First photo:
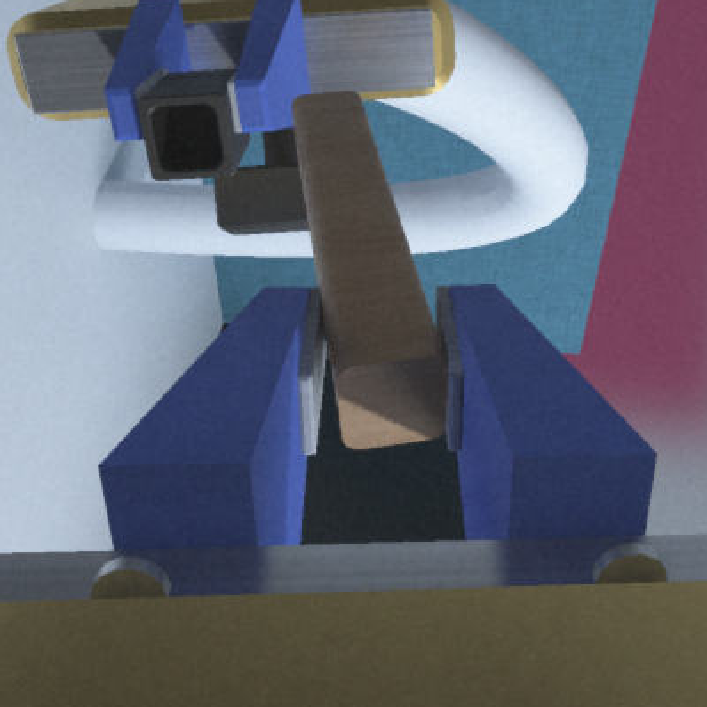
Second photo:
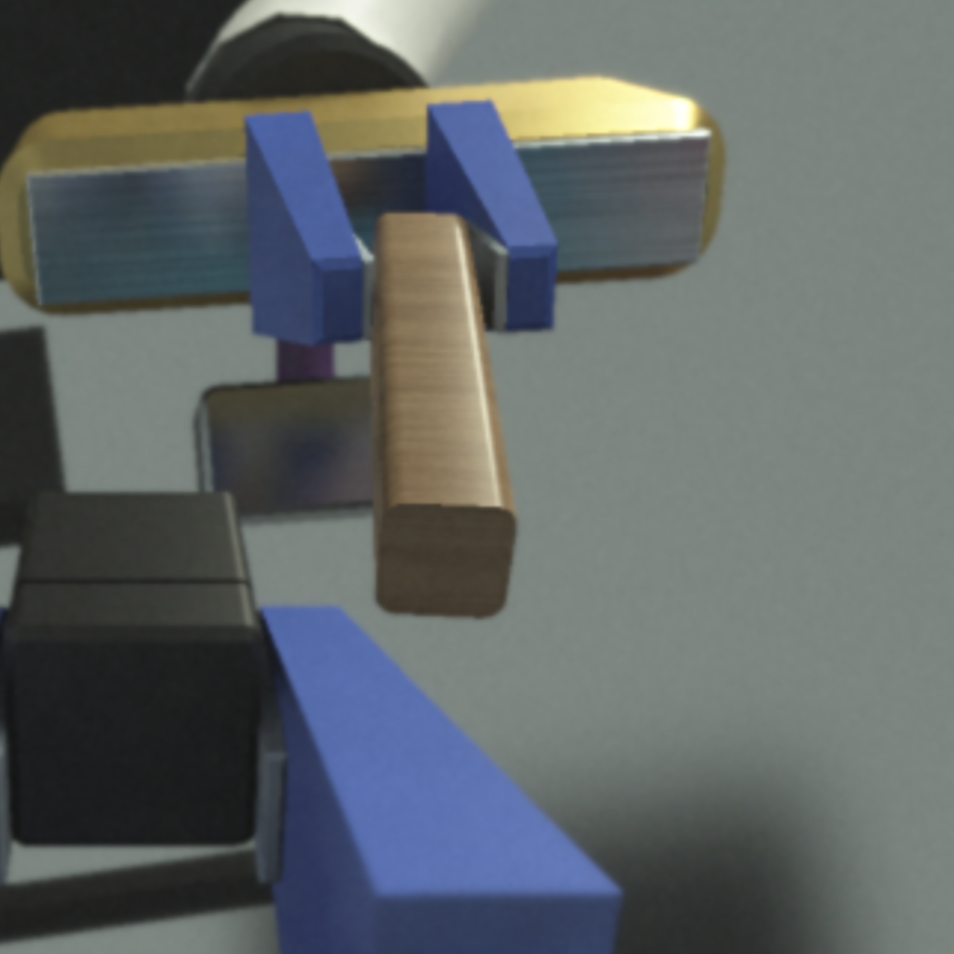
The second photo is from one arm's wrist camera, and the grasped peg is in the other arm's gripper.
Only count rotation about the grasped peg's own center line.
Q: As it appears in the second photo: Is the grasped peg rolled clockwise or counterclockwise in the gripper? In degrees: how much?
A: 2° clockwise

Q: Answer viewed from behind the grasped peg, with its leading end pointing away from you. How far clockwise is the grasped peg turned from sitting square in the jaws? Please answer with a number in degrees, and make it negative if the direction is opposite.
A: -2
